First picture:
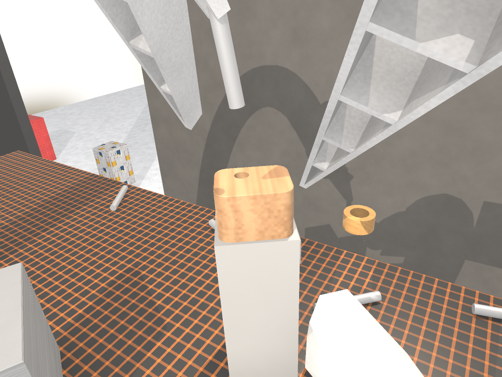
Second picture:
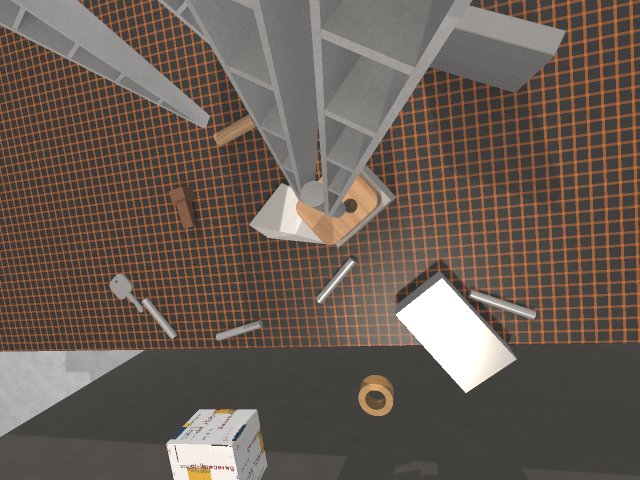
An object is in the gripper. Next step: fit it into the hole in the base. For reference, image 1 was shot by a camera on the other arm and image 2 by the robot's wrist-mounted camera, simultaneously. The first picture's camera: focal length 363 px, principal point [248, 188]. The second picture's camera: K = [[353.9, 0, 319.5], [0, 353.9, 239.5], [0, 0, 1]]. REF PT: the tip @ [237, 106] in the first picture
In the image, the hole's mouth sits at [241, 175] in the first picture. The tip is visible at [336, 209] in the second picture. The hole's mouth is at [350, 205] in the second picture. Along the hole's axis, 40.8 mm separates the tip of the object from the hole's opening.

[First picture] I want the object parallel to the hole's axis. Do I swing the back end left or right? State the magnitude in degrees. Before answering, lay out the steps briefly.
Tip at [237, 106]
30 mm back along its center line: [224, 47]
If it were straight, that would be at [233, 46]
The difference has a component of 8.3 px left
At about 2.02 px/mm, that's 8.3 / 2.02 = 4.1 mm
Its back end leans asin(4.1 / 30) = 8° that way, so its tip points right
Answer: Right, 8°

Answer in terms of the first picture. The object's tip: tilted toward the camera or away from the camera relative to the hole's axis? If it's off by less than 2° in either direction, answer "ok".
Away

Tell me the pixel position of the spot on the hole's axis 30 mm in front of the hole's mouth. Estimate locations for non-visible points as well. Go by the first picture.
[238, 125]

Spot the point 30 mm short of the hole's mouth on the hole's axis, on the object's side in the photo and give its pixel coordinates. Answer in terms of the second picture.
[340, 208]

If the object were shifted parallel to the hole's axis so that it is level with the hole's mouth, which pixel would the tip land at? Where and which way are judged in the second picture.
[350, 206]

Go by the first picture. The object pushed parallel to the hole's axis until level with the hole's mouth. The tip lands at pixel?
[241, 175]
